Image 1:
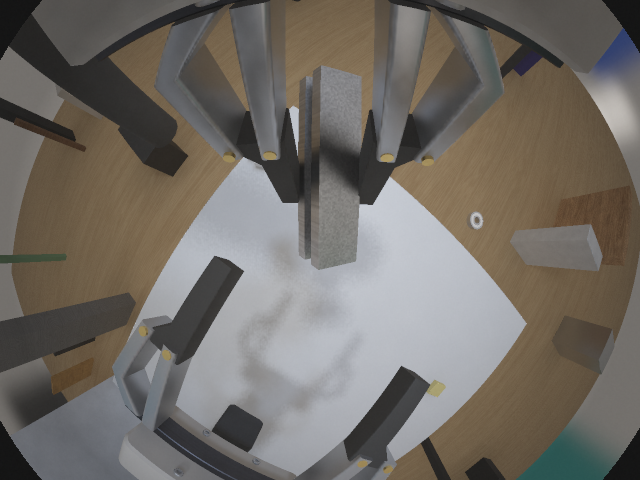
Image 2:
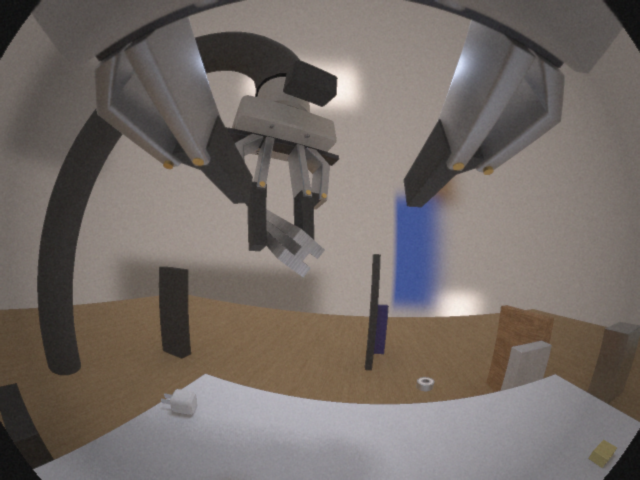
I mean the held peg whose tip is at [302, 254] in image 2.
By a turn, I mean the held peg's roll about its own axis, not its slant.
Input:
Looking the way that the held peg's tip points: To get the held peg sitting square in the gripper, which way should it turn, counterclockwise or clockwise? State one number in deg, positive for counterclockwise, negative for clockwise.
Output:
-31.3
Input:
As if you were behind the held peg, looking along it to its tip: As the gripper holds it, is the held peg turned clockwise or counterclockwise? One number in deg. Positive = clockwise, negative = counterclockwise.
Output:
-31.3
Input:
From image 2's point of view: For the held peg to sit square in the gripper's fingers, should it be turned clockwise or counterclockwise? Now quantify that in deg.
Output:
31.3° counterclockwise
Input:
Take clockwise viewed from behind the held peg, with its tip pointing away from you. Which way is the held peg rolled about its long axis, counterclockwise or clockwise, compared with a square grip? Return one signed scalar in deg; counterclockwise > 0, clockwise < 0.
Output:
+31.3
